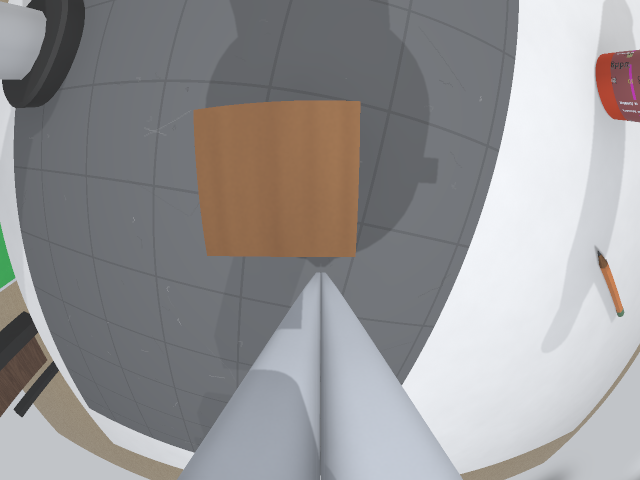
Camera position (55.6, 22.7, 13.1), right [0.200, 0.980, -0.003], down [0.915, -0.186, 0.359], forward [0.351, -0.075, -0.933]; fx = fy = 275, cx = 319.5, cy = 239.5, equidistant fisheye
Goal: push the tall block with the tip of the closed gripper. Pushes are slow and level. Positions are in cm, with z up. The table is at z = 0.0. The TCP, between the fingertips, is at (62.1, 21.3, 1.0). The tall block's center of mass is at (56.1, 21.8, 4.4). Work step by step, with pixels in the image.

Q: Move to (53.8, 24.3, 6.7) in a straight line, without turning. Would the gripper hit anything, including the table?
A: Path of the gripper's tip: (320, 277) to (374, 56)
Height above the table: 1.0 cm to 6.7 cm
After 4.5 cm, a finger hits the tall block at (318, 255).
Answer: Yes.
